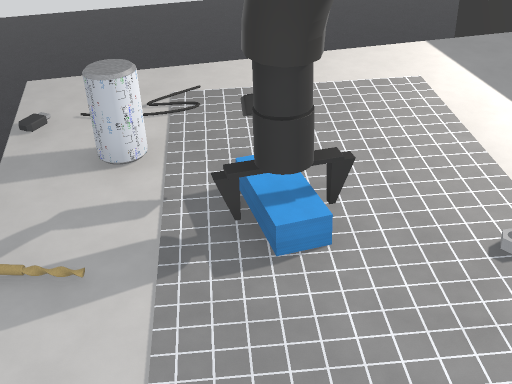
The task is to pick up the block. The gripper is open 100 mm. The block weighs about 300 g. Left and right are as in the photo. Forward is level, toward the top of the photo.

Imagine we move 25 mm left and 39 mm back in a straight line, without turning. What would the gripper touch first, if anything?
The block
